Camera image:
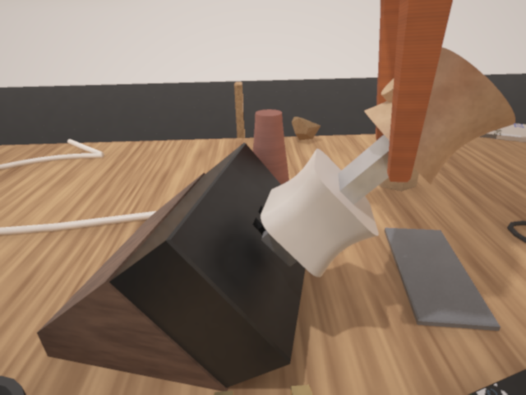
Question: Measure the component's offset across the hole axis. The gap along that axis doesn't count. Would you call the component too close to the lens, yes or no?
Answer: Yes
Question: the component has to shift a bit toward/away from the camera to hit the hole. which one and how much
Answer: away, 10.1 mm
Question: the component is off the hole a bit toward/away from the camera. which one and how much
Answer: toward, 10.1 mm
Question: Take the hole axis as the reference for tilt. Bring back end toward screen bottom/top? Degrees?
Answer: Toward screen bottom, 7.7°
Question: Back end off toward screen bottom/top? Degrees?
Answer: Toward screen top, 7.7°
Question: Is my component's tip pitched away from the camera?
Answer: No.
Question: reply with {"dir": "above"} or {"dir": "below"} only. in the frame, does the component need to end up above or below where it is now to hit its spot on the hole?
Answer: {"dir": "above"}
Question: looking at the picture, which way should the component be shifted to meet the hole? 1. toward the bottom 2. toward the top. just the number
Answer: 2
